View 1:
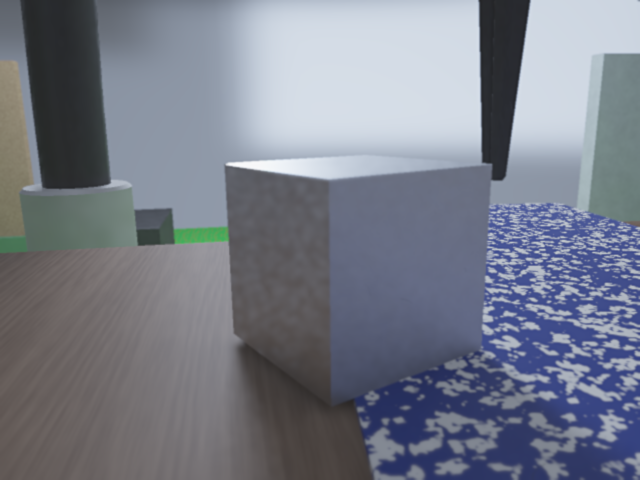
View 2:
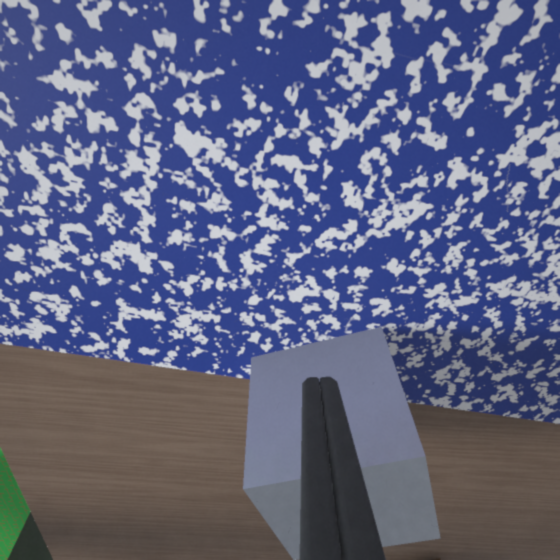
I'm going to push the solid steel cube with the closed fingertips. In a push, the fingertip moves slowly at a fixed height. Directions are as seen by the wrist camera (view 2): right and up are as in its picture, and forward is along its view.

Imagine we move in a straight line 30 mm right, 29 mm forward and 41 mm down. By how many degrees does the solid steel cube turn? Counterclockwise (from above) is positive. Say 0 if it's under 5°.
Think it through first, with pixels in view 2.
The push goes from [319, 381] to [395, 474].
In view 2, it goes mostly down.
The center of mass is at [338, 440]. Projected to the push's height, it's at [345, 490].
The push's line passes right of the center of mass.
Pushing down, right of the center of mass, turns it clockwise.
Answer: -29

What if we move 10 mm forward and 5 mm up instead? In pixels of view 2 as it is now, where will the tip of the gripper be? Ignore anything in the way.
[315, 358]

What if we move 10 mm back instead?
[322, 390]

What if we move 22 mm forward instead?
[312, 364]

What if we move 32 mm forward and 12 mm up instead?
[310, 326]

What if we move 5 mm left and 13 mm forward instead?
[299, 371]
